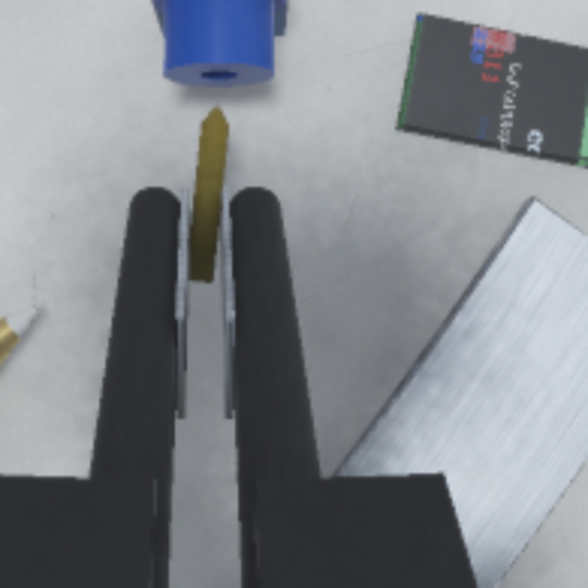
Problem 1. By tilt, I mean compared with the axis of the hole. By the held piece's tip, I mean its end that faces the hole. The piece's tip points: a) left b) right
b

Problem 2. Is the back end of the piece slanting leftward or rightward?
It slants leftward.

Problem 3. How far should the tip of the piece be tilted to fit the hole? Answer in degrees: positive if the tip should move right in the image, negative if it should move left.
-6.0°

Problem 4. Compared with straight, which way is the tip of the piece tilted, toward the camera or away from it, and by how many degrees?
Toward the camera, 9.0°

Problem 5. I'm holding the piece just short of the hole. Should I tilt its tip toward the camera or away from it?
Away from the camera.

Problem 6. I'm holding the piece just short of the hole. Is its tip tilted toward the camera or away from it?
Toward the camera.

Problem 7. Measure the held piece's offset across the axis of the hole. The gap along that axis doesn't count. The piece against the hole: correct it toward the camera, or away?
away
